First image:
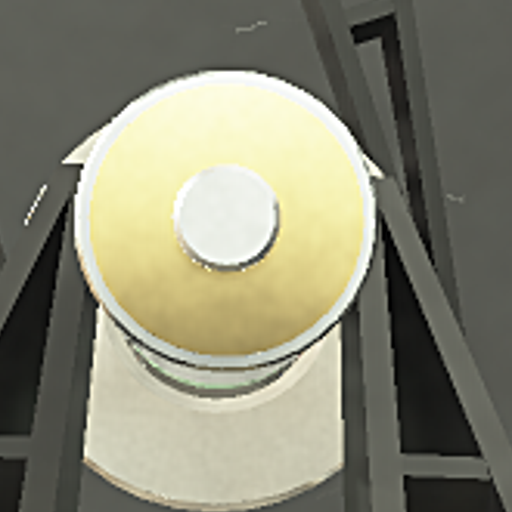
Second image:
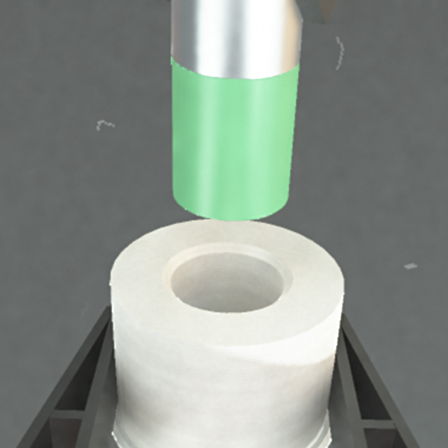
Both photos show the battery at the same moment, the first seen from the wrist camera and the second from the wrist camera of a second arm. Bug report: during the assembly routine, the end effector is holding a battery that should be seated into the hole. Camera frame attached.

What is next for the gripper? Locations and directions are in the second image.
It's lined up and straight, so guide it straight in.
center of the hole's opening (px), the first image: [217, 297]
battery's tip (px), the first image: [218, 286]
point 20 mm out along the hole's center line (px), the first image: [219, 279]
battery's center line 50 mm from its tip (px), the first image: [226, 219]
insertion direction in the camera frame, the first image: [0.00, 0.06, 1.00]
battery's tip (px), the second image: [230, 195]
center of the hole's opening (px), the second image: [227, 275]
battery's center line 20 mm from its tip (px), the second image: [236, 30]
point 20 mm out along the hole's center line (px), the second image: [232, 132]
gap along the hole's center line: 12 mm
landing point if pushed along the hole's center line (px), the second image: [227, 275]
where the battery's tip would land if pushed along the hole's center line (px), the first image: [217, 296]
